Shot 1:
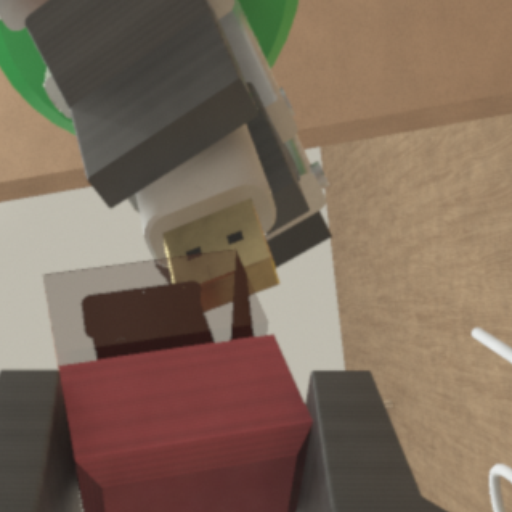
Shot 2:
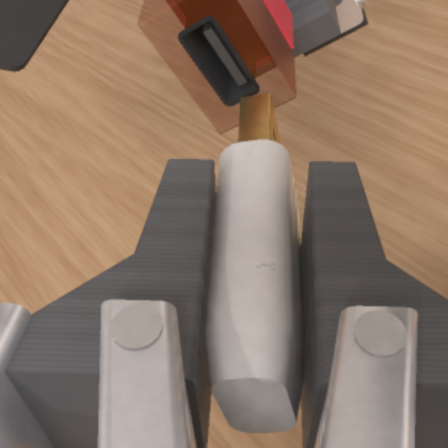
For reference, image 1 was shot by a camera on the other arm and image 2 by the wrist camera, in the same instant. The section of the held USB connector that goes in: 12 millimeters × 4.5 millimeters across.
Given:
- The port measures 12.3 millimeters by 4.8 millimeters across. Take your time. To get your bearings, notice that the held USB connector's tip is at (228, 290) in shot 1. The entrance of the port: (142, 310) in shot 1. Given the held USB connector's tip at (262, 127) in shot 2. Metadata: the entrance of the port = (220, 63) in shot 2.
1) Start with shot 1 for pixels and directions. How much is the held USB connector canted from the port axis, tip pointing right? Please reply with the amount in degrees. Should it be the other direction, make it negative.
-4

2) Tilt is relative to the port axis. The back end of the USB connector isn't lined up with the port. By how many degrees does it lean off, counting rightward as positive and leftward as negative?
+4°

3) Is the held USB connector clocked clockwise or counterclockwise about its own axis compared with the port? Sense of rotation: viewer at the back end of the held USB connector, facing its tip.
Clockwise

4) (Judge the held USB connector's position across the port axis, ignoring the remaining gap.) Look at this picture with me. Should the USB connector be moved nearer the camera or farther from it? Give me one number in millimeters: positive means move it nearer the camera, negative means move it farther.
+3.8 mm

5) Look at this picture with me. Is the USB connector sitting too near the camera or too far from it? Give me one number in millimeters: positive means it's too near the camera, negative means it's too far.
-3.8 mm

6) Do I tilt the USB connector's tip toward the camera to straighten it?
Yes.

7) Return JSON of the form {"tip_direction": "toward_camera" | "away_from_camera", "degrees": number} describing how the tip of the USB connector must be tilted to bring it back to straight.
{"tip_direction": "toward_camera", "degrees": 2}

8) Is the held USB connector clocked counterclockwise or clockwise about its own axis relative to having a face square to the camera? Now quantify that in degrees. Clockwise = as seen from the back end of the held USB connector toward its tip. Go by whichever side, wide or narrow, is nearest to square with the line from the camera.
4 degrees clockwise

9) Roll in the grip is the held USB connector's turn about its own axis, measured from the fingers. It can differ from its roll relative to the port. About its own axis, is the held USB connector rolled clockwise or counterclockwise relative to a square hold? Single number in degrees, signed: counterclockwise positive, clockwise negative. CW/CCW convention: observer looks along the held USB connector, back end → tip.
+11

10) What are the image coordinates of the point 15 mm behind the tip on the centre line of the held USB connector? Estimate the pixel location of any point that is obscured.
(207, 214)

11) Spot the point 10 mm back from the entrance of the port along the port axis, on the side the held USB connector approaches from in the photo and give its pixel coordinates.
(127, 259)

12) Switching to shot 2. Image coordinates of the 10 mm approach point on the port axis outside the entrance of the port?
(216, 103)

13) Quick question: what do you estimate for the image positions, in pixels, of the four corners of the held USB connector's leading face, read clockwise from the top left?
(239, 96), (271, 92), (283, 154), (254, 158)

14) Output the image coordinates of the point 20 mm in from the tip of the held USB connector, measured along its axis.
(260, 228)

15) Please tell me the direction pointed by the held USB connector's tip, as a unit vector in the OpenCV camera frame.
[0.04, -0.79, 0.61]

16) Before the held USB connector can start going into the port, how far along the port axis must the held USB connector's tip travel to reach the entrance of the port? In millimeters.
2.5 mm

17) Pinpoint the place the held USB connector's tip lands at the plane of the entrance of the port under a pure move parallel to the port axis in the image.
(262, 117)

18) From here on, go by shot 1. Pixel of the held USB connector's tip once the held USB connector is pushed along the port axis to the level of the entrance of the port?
(233, 303)

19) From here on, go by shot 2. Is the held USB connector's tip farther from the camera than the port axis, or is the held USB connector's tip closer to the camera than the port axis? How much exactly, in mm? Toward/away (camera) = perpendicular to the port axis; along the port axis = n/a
8.6 mm farther

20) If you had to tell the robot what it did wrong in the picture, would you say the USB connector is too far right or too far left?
I'd say it's too far right.

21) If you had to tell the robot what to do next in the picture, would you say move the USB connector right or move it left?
I'd say move it left.
